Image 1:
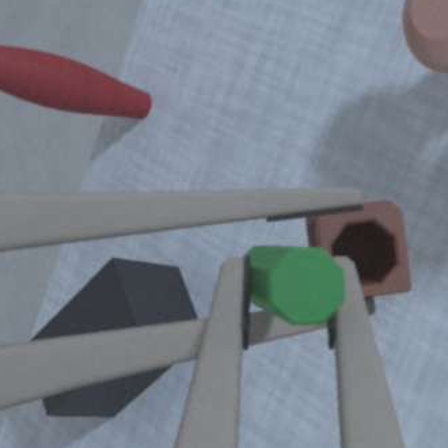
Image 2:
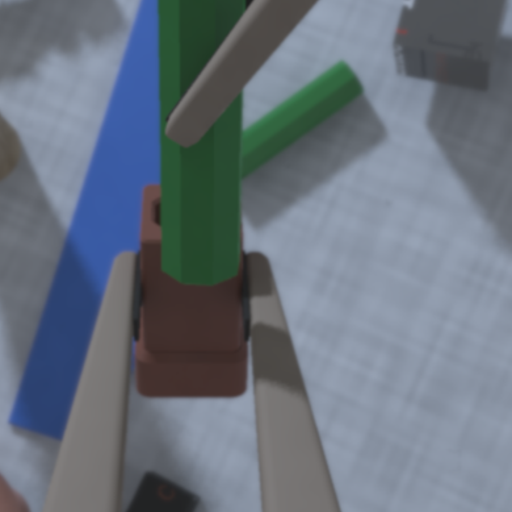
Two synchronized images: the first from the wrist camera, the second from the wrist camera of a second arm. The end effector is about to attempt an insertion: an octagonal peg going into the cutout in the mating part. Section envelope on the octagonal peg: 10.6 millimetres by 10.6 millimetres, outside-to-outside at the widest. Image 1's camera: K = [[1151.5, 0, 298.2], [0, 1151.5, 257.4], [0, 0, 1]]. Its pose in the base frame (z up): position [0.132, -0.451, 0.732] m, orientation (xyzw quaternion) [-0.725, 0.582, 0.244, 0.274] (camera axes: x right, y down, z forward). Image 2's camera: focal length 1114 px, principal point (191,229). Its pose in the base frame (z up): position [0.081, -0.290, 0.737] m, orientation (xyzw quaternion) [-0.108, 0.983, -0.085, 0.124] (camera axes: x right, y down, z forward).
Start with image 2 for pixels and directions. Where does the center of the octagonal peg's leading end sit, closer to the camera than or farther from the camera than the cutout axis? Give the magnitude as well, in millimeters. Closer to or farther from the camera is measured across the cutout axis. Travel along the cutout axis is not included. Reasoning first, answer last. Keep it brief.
Tip at (201,266), cutout at (191,210)
Gap along the axis ≈ 3.0 mm
Pushed straight in, it lands at (201,283)
Its miss has a component of 72.5 px closer to the camera
Scale that way ≈ 4.02 px/mm
Offset = 72.5 / 4.02 = 18.0 mm
Answer: 18.0 mm closer
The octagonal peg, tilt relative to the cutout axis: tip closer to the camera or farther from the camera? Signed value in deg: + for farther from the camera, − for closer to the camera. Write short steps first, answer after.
If it were straight, the octagonal peg would be seen about 52° from end-on
It's seen about 60° from end-on
Its rear end leans 60 - 52 = 8° farther from the camera, so its tip points closer to the camera
Answer: -8
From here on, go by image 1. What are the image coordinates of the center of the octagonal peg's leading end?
(265,275)
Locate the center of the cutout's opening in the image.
(364,254)
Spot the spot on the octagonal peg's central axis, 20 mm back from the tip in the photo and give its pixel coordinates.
(280,279)
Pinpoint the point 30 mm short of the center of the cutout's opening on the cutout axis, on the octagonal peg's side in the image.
(377,260)
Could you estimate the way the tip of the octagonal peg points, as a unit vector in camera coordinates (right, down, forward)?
[-0.15, -0.02, 0.99]
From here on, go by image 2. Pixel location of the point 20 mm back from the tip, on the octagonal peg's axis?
(201,136)
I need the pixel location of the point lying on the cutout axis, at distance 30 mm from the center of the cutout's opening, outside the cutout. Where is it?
(191,35)
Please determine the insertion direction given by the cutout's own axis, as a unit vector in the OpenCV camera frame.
[0.00, 0.81, 0.59]
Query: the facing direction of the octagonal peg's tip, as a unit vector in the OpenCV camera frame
[0.00, 0.88, 0.47]
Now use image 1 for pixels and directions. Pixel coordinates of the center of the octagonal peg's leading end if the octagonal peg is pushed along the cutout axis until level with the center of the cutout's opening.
(266,274)
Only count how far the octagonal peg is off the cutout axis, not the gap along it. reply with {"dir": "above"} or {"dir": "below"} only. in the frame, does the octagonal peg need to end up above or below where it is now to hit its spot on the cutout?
{"dir": "above"}
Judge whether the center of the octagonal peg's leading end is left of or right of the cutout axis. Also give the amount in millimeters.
17.7 mm left
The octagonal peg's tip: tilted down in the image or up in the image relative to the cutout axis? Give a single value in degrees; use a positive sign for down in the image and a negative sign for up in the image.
1
